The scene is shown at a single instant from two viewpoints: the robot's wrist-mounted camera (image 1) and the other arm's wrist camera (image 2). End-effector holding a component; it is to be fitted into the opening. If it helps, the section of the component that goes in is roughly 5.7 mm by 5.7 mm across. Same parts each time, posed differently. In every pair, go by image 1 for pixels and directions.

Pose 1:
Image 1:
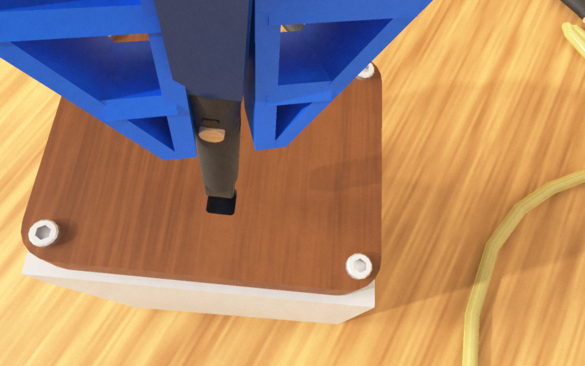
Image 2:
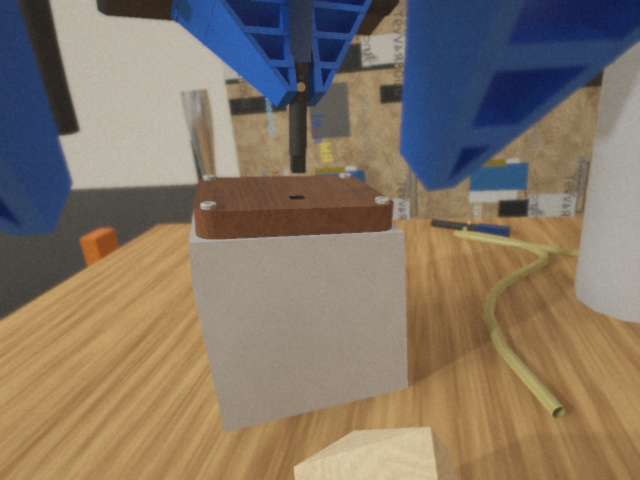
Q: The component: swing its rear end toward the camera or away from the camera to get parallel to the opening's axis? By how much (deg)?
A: 0.0°

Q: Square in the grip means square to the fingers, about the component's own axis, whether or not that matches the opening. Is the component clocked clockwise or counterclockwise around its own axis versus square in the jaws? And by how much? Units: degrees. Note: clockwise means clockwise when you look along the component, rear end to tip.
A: Clockwise, 14.6°

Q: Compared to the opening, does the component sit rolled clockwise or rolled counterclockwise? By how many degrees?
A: 0.0°

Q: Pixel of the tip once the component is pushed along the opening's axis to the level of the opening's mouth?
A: (221, 200)

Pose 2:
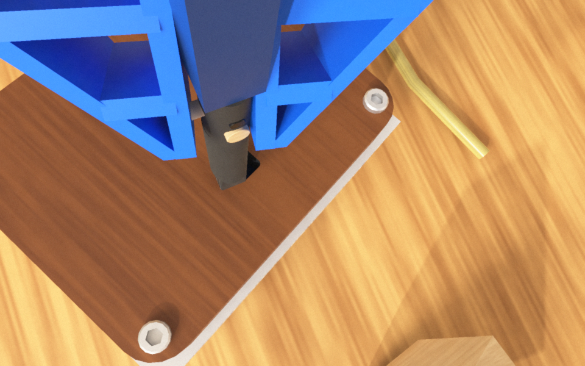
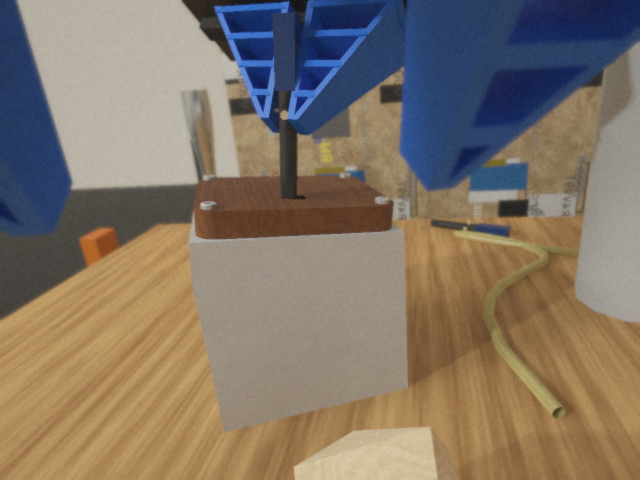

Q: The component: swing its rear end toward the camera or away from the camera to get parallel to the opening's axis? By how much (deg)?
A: Away, 0.7°

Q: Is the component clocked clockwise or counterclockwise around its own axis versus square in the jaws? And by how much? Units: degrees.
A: Counterclockwise, 15.2°

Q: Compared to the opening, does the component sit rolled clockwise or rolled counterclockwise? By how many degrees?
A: Clockwise, 23.8°

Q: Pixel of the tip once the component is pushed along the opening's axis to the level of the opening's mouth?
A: (229, 174)

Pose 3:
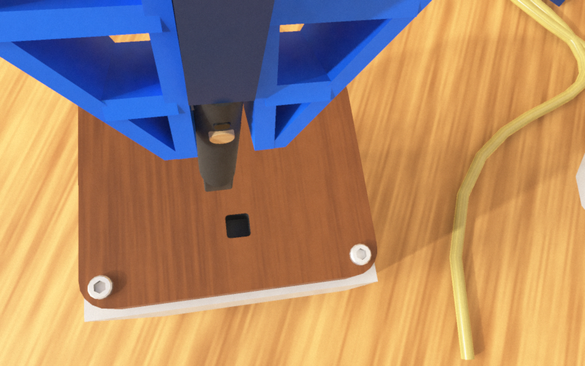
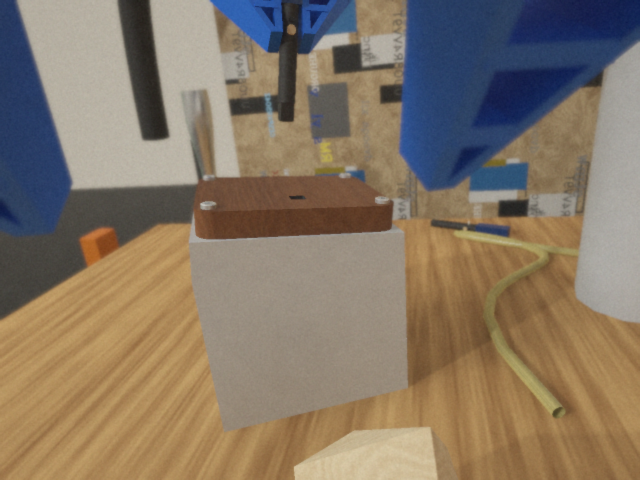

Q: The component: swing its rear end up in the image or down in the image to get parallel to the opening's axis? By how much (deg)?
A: Down, 0.7°

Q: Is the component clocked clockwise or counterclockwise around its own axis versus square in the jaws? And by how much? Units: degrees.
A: 0.0°

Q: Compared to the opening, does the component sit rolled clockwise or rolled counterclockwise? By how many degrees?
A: Counterclockwise, 1.8°

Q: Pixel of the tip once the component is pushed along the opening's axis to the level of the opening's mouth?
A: (220, 210)

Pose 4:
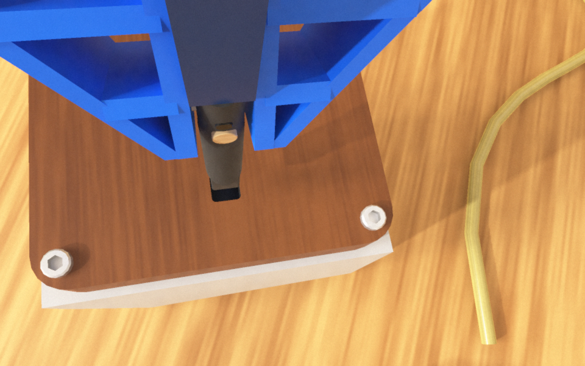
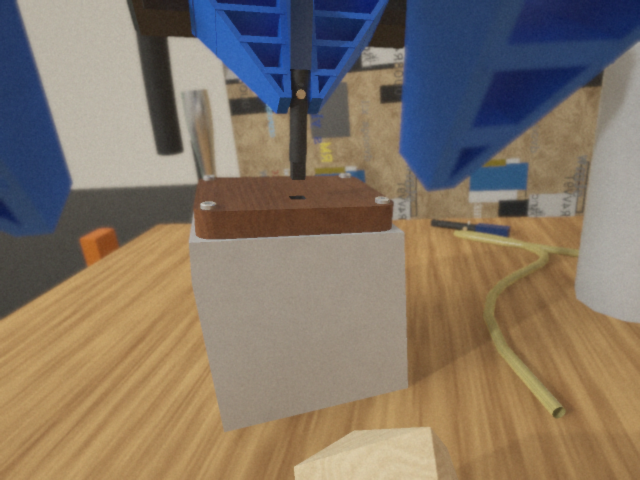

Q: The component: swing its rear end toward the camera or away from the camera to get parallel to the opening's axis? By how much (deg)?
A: 0.0°

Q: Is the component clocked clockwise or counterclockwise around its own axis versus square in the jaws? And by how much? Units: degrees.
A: 0.0°

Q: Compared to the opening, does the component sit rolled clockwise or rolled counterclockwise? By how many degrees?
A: 0.0°

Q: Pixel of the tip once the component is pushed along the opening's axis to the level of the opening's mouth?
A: (225, 186)

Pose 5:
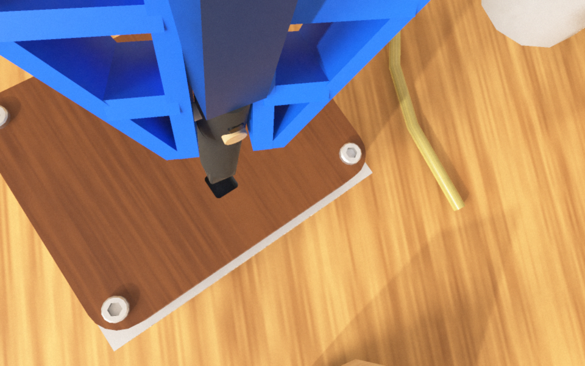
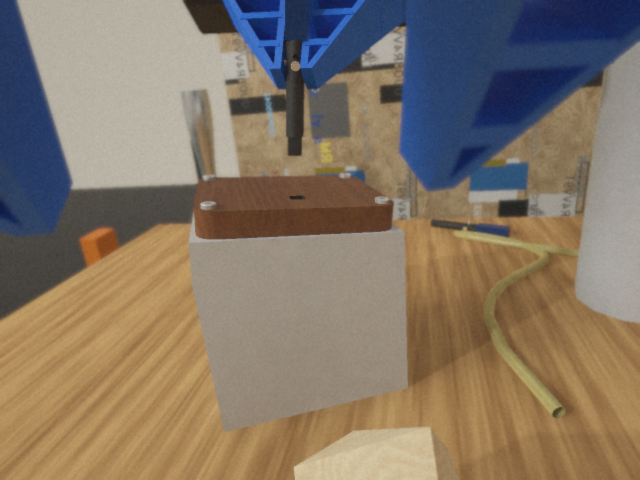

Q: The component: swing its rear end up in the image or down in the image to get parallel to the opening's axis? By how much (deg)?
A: 0.0°

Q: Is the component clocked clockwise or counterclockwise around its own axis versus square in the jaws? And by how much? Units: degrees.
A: Counterclockwise, 16.7°

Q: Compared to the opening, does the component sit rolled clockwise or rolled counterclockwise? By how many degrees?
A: Clockwise, 9.3°

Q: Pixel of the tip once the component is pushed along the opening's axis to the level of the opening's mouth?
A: (217, 186)

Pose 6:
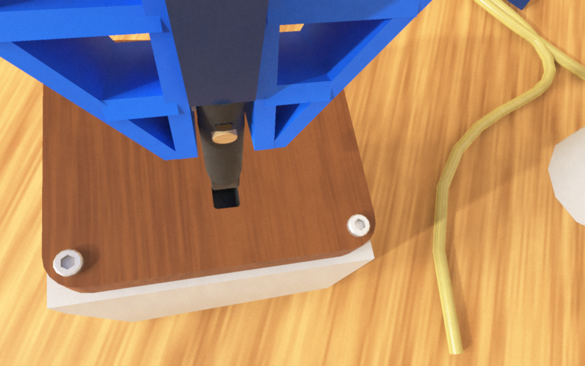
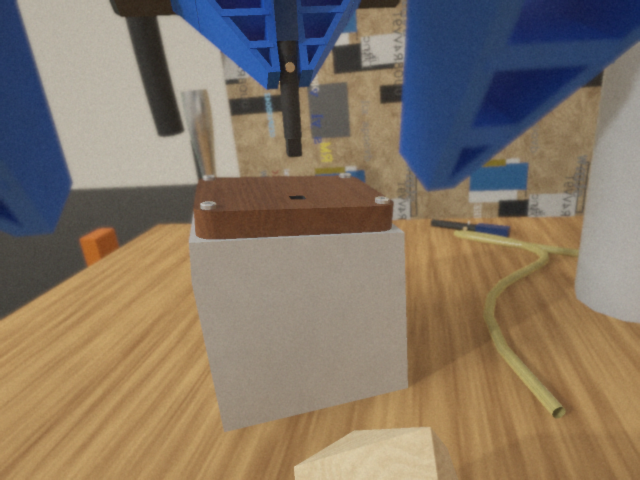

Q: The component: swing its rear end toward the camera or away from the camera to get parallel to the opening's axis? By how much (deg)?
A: Away, 4.5°

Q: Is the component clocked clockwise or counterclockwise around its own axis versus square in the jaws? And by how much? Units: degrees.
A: 0.0°

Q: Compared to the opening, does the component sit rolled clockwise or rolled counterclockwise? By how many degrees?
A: 0.0°

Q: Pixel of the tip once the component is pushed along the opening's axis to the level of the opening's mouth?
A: (219, 201)
